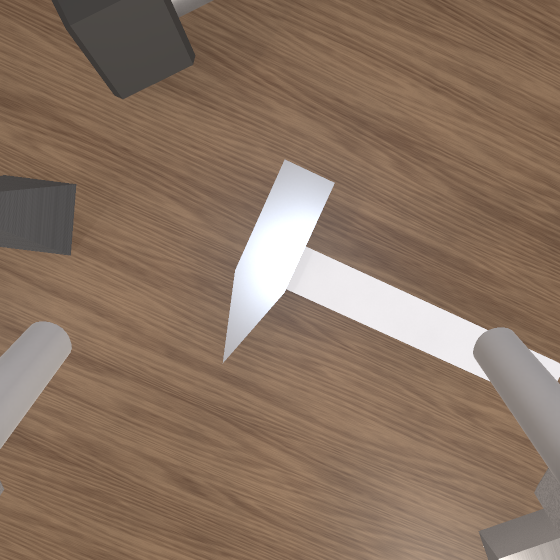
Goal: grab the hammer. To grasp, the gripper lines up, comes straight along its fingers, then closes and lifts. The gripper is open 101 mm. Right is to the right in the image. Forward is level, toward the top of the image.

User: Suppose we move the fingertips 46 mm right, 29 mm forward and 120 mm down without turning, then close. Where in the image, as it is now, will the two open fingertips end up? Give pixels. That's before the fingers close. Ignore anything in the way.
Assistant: (267, 236) and (444, 239)

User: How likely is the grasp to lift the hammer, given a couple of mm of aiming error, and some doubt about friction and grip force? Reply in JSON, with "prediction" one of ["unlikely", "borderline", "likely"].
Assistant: {"prediction": "unlikely"}
